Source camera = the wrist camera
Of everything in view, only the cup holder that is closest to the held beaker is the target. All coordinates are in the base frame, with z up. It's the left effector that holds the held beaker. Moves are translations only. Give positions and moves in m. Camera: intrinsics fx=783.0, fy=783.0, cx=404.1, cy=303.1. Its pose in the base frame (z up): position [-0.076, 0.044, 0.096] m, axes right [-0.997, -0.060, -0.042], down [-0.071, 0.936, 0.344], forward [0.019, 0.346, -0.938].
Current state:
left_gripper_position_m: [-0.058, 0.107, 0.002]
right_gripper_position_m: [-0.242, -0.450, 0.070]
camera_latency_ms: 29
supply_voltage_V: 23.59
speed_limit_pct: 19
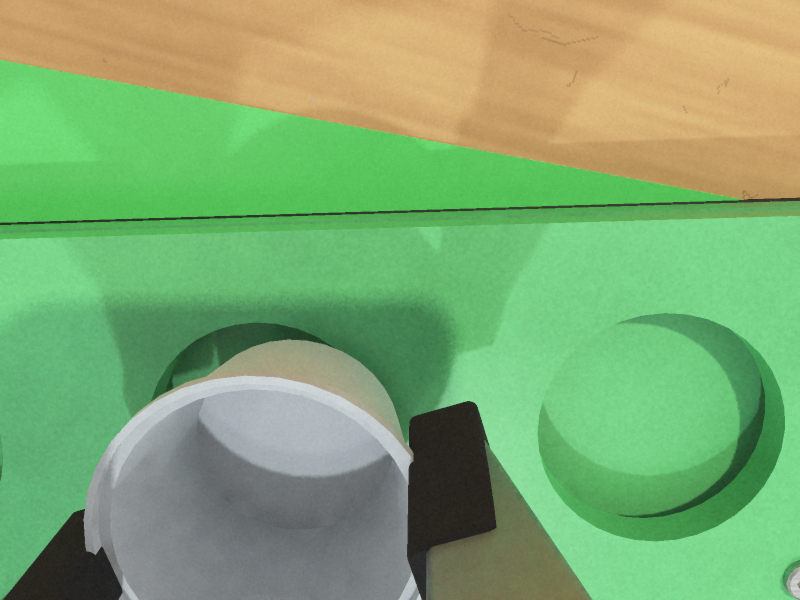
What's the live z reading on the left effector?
0.002
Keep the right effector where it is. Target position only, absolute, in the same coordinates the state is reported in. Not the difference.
[-0.242, -0.450, 0.070]
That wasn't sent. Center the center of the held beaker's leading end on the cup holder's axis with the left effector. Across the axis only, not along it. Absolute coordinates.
[-0.052, 0.108, 0.002]
